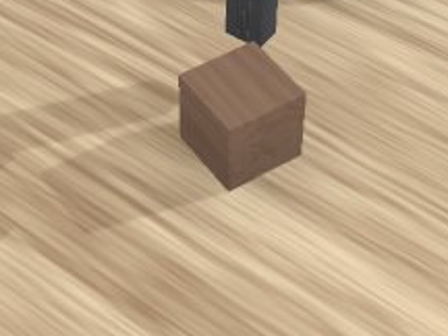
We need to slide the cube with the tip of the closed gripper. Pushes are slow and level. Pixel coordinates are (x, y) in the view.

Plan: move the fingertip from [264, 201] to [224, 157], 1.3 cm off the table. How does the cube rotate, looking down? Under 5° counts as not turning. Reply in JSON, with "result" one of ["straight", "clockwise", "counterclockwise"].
{"result": "clockwise"}
